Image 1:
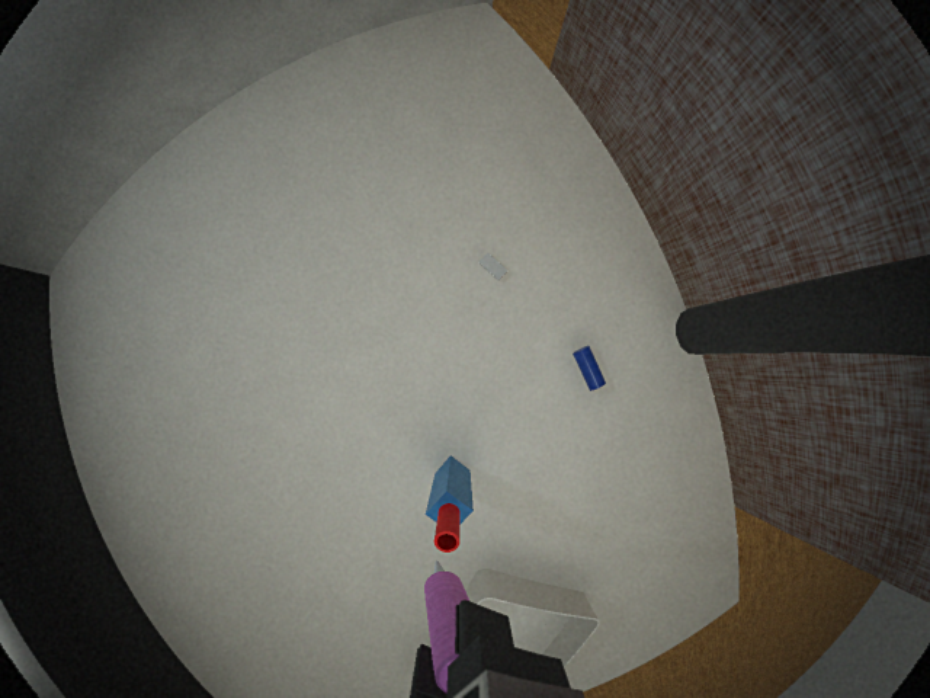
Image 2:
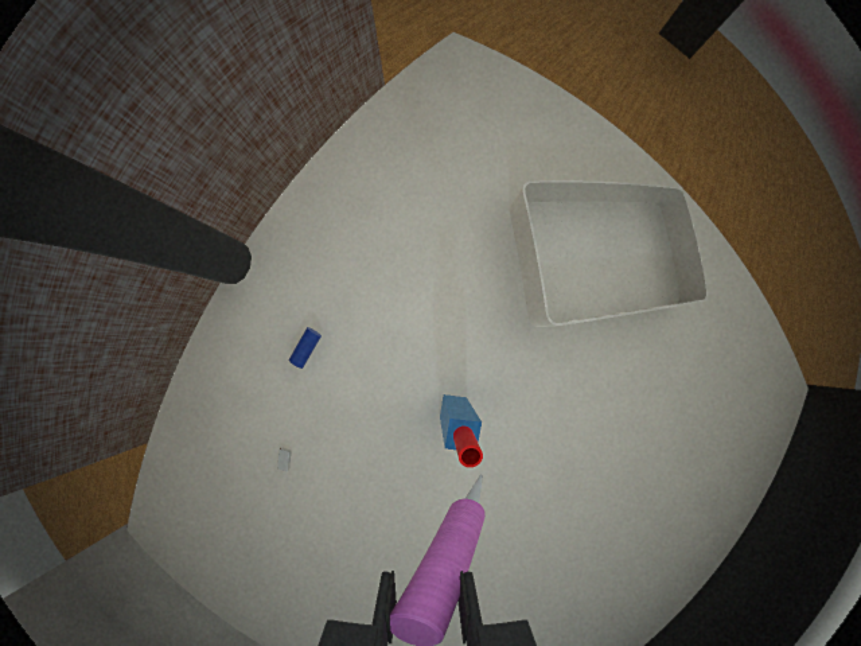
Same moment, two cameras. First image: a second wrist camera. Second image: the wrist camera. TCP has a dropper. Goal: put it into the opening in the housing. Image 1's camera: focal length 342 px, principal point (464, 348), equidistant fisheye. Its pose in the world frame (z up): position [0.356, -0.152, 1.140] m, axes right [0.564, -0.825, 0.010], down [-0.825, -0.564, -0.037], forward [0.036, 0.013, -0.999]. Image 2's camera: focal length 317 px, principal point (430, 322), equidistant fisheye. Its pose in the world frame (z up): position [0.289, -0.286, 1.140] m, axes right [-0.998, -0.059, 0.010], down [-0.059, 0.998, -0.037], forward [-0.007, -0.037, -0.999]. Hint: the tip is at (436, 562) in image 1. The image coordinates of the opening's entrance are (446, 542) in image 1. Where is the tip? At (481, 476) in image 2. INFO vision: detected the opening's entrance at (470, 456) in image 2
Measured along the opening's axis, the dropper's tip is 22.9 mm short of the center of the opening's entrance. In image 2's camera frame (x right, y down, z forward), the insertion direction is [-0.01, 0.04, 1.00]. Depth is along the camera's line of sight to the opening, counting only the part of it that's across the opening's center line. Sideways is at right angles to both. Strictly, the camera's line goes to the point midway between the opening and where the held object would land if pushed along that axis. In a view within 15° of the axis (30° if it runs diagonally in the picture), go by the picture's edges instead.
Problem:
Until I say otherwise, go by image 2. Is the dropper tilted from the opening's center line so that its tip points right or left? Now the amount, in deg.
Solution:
right, 17 degrees
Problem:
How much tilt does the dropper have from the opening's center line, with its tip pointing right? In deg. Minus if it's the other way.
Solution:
17
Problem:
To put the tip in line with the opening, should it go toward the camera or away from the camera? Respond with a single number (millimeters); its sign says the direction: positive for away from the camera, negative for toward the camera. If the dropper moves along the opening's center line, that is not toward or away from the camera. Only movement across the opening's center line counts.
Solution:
-4.5
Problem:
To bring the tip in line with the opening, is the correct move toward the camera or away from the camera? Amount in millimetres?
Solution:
toward, 4.5 mm
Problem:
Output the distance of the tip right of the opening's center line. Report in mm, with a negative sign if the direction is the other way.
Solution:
1.8
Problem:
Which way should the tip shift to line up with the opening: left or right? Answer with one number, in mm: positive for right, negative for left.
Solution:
-1.8
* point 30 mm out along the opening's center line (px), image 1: (444, 567)
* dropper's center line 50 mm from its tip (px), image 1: (445, 594)
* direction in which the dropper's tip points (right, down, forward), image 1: [-0.15, 0.31, 0.94]
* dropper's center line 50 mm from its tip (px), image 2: (463, 522)
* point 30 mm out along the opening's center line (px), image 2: (477, 475)
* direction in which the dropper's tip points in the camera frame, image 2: [0.30, 0.01, 0.95]
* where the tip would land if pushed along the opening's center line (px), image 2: (475, 461)
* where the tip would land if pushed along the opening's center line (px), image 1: (439, 543)
